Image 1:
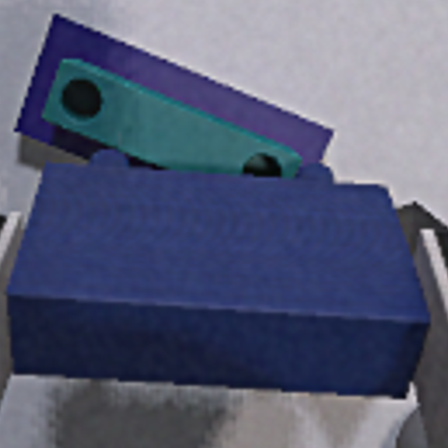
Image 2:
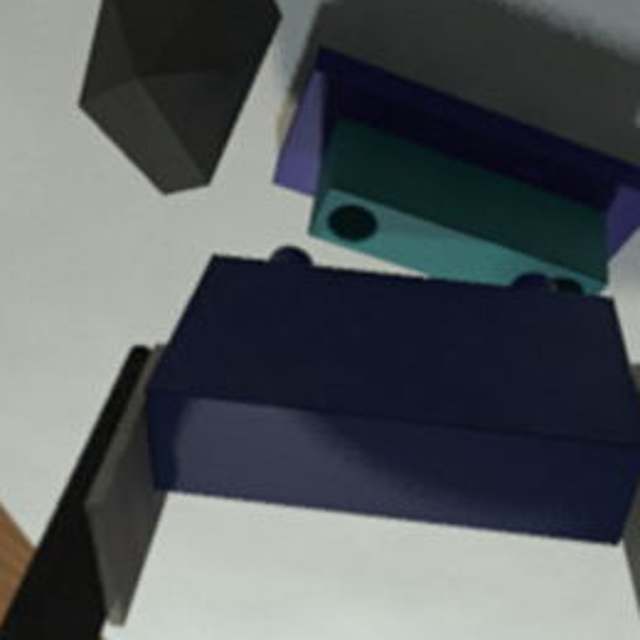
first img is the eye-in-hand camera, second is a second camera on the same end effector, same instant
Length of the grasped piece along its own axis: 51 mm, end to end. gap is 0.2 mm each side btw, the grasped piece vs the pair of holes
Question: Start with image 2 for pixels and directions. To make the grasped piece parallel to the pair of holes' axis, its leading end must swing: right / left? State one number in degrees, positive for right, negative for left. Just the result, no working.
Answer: 0
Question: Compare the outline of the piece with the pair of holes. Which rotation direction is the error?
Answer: Counterclockwise
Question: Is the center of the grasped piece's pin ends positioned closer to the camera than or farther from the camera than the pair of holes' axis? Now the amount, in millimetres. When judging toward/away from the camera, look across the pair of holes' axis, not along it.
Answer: closer, 5.3 mm
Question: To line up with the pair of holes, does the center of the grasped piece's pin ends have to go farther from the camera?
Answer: yes
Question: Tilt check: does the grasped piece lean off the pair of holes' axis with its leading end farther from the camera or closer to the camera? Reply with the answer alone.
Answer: farther
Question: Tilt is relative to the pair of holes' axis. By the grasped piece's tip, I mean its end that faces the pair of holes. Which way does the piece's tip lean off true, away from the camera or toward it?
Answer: Away
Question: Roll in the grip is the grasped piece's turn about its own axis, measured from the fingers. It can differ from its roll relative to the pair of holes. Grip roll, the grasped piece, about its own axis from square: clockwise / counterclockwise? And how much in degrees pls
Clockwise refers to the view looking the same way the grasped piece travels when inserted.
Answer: clockwise, 3 deg
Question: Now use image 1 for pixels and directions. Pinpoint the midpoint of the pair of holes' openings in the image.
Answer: (172, 138)
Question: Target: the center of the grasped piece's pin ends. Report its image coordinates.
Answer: (211, 172)
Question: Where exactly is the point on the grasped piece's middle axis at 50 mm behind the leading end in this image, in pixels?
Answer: (215, 344)
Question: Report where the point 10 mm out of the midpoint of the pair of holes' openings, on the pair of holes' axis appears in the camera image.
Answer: (171, 143)
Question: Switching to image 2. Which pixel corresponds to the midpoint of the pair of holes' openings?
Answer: (459, 260)
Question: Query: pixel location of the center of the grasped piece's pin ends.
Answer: (410, 278)
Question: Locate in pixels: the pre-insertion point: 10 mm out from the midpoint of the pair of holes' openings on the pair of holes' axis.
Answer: (456, 304)
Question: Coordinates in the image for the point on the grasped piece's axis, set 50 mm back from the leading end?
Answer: (388, 465)
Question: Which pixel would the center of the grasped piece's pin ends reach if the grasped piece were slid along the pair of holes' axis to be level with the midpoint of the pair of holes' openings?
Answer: (415, 235)
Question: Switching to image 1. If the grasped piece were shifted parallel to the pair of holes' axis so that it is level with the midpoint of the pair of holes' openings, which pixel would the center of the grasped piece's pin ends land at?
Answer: (210, 165)
